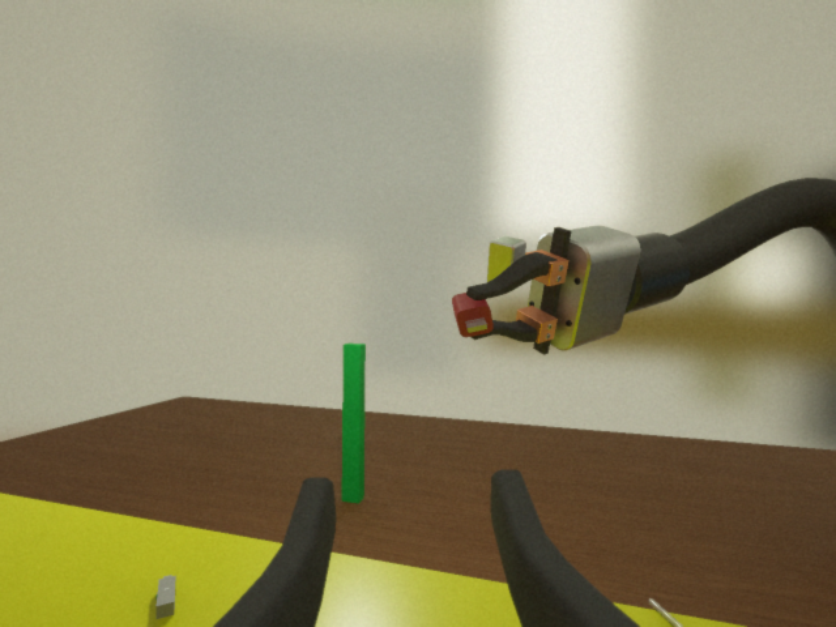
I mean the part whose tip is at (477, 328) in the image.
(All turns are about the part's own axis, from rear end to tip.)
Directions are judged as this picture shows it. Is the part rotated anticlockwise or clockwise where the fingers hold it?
Anticlockwise
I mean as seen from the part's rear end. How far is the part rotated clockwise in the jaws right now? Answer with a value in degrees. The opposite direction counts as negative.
+14
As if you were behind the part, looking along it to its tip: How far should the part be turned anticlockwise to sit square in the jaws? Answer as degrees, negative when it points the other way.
+14
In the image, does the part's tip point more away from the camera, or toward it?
Toward
